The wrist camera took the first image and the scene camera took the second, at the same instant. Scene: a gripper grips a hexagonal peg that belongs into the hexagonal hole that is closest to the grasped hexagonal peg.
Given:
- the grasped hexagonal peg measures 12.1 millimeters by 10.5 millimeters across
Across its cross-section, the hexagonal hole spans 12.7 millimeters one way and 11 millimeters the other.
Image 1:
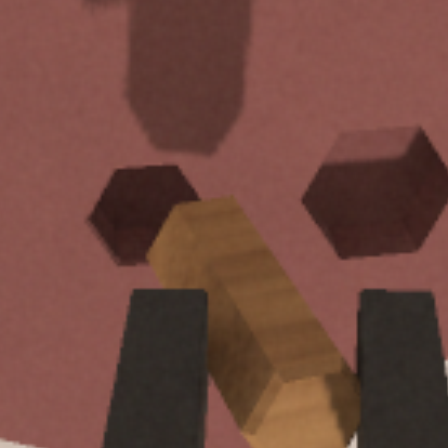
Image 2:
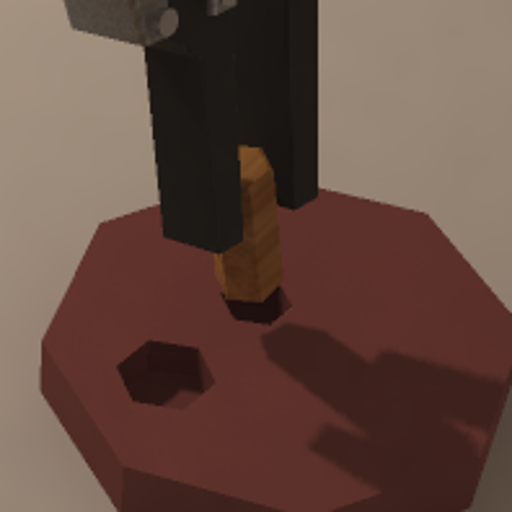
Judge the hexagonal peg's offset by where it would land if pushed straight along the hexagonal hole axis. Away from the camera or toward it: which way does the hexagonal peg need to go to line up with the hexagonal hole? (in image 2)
away
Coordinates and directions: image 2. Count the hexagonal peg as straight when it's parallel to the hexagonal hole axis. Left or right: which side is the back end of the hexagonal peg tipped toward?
Left
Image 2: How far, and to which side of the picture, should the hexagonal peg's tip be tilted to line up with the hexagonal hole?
7° to the left
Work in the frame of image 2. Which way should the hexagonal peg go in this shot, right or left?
It should go right.
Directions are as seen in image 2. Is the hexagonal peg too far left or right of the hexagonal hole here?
left
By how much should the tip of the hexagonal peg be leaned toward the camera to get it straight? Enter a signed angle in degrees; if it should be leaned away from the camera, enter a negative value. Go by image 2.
8°
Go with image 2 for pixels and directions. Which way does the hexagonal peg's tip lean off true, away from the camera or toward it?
Away
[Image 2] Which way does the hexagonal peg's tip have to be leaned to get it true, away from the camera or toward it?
Toward
